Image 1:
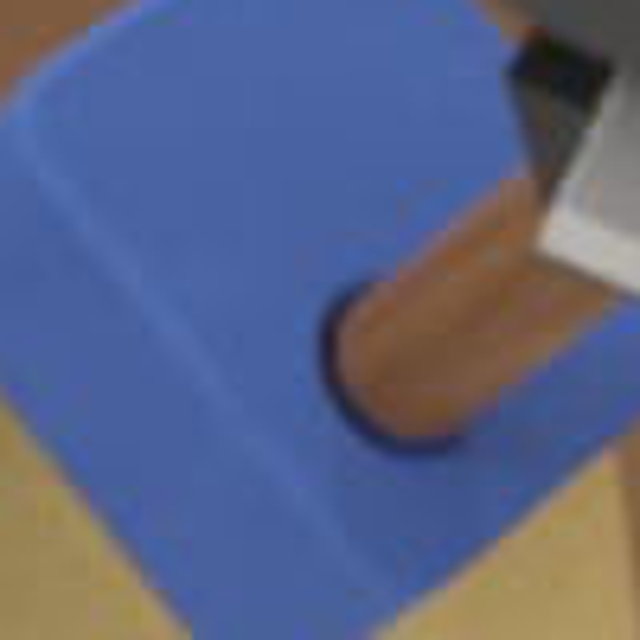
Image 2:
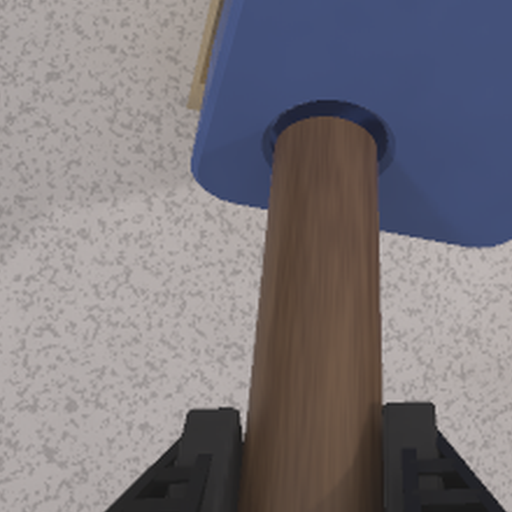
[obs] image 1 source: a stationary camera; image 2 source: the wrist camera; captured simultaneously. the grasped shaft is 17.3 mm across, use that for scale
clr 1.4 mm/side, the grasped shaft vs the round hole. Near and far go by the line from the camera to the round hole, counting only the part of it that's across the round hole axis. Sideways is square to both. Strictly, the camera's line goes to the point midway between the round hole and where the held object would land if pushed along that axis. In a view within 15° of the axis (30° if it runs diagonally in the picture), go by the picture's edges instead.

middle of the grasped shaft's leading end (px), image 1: [407, 366]
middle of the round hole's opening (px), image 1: [405, 369]
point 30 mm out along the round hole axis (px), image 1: [548, 255]
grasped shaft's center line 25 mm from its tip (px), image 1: [525, 272]
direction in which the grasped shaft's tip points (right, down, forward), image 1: [-0.49, 0.40, 0.77]
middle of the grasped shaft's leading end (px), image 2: [325, 152]
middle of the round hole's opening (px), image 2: [329, 148]
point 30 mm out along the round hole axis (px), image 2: [324, 303]
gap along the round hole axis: 1.4 mm
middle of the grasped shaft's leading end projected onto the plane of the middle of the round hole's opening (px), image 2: [326, 146]
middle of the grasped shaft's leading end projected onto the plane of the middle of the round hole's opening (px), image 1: [401, 371]

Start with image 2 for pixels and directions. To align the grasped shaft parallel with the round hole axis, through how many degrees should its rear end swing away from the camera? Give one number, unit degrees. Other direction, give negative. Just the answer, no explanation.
0

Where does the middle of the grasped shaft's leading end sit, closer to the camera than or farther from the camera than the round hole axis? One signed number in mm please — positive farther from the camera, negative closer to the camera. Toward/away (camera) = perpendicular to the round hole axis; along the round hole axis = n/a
-0.3

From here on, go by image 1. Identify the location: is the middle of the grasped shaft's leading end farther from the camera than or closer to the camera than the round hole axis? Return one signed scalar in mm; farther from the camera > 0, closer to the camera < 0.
-0.6
